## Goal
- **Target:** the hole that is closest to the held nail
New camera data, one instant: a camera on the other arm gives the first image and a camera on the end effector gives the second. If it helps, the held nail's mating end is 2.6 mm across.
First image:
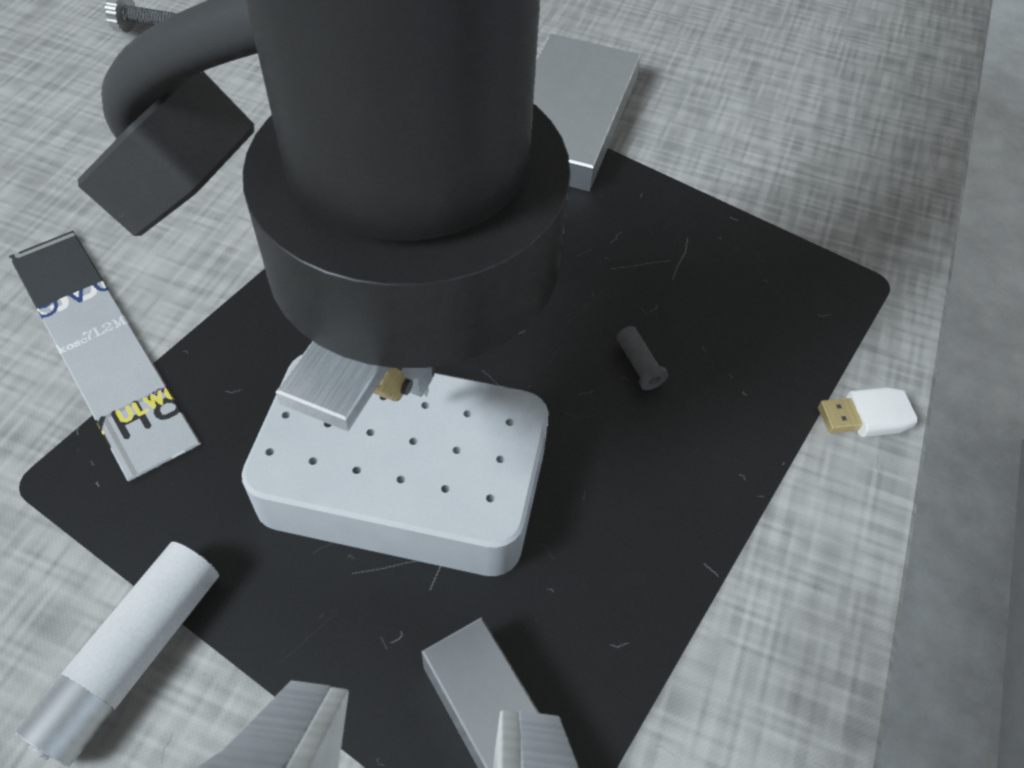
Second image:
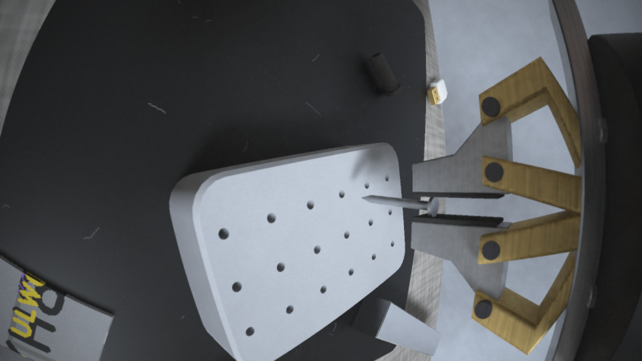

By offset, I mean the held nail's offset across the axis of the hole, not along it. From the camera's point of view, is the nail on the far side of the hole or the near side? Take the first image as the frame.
The near side
